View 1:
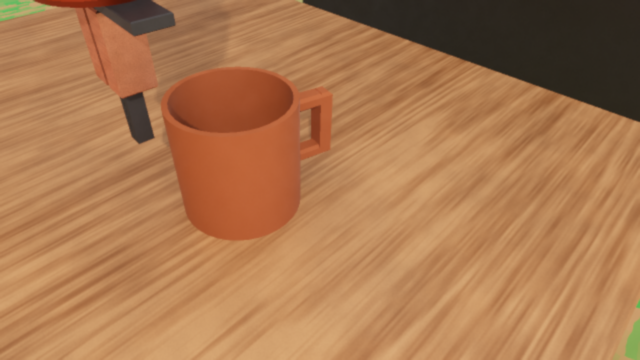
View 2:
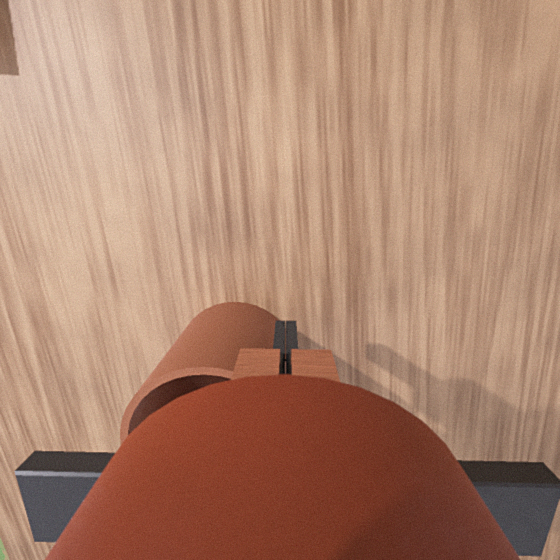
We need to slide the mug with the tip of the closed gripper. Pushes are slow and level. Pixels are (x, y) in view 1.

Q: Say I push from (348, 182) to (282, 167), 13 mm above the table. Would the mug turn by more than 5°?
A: Yes.
